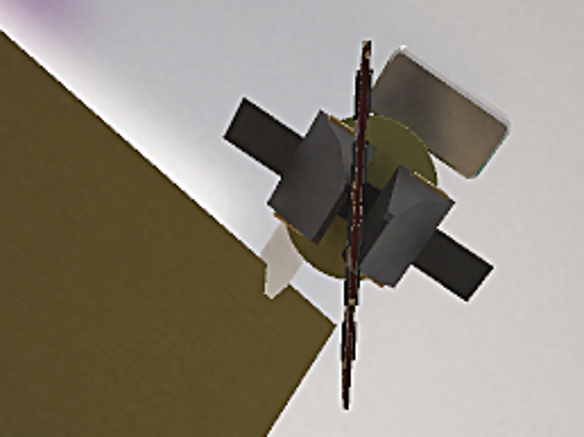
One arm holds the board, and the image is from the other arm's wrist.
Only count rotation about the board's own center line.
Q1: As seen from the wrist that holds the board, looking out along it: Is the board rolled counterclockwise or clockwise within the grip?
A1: clockwise
